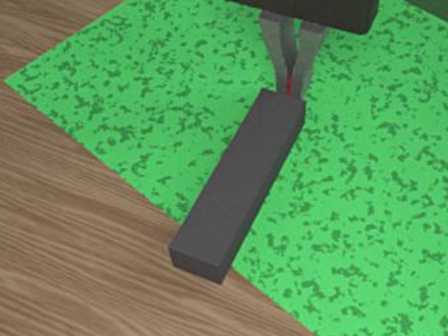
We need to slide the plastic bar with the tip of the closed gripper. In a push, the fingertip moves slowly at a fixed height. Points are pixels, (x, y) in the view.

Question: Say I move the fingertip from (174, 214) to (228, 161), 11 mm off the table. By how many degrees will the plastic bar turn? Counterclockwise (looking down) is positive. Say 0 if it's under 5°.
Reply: 0
